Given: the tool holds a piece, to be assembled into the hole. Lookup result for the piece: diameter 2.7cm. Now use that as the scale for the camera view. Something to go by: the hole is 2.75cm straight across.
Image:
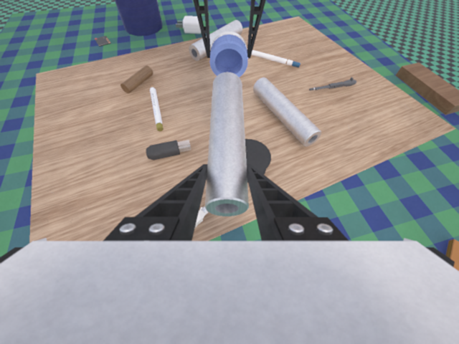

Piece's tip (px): (227, 85)
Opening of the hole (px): (228, 63)
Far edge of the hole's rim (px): (228, 75)
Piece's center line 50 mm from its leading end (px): (227, 124)
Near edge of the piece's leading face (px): (227, 72)
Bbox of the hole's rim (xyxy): [214, 48, 242, 75]
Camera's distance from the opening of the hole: 23.8 cm
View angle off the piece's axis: 35 deg
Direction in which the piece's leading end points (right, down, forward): [0.00, -0.83, 0.55]
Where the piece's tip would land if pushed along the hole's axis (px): (227, 67)

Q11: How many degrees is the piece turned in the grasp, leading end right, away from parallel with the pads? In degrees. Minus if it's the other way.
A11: 0

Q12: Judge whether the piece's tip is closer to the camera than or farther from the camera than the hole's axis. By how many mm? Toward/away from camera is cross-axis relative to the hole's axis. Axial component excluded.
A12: Farther, 4.9 mm

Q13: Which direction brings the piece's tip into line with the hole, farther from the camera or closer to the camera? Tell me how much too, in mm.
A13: Closer, 4.9 mm

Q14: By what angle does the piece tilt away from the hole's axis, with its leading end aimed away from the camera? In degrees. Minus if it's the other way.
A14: 0
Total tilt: 0 deg
